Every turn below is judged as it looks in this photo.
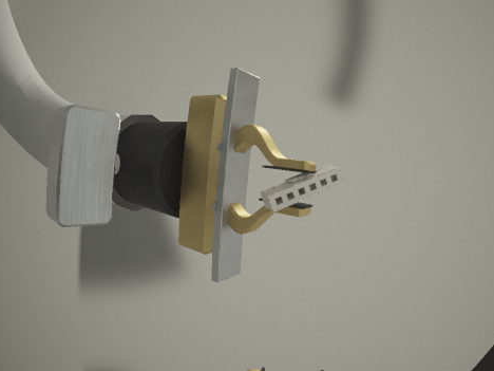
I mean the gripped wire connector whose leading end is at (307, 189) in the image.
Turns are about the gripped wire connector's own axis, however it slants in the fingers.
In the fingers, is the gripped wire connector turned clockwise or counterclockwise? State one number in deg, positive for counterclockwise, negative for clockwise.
26
